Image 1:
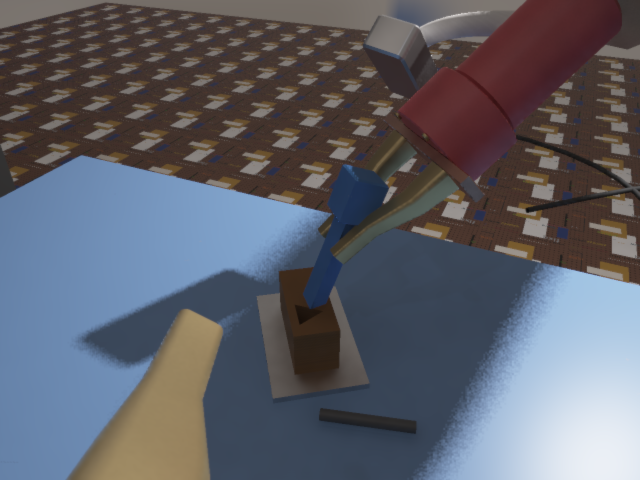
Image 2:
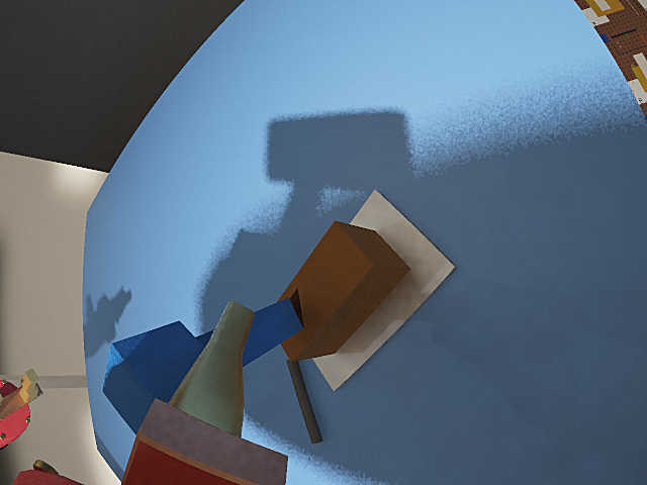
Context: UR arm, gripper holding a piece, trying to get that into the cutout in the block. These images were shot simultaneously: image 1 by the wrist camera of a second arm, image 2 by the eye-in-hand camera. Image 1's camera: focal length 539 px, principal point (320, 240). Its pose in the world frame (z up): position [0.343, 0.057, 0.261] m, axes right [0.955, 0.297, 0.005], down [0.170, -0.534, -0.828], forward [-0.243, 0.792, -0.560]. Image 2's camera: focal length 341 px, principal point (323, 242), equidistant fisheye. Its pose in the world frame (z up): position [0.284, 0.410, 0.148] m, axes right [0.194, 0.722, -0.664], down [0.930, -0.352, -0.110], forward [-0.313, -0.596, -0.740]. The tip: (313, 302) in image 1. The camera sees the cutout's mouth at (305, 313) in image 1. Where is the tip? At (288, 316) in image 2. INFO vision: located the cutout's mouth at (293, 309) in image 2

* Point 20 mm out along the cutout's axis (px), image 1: (305, 288)
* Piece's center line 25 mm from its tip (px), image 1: (327, 268)
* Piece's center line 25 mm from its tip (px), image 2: (256, 332)
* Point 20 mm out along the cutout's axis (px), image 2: (259, 310)
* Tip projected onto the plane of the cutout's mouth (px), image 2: (299, 315)
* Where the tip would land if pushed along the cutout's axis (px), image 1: (313, 310)

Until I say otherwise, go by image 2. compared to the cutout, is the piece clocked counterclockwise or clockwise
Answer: counterclockwise

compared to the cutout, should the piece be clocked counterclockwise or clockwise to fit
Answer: clockwise

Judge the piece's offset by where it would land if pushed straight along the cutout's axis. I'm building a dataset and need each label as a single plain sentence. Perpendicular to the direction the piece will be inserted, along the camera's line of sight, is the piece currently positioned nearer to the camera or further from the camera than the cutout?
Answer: It is positioned nearer to the camera.

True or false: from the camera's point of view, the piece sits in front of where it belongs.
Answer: True

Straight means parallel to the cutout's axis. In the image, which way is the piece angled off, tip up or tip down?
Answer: Tip up

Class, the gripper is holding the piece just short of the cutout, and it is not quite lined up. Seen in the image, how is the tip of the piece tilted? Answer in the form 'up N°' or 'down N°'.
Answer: up 13.5°

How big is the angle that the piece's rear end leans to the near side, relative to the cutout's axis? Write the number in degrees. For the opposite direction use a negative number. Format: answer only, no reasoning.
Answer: 16.4

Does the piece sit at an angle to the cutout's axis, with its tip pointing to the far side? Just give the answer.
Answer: Yes

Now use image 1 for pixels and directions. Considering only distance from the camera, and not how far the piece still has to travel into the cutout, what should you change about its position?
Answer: Move it closer to the camera

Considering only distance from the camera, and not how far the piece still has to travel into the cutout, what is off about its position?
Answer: It is too far from the camera
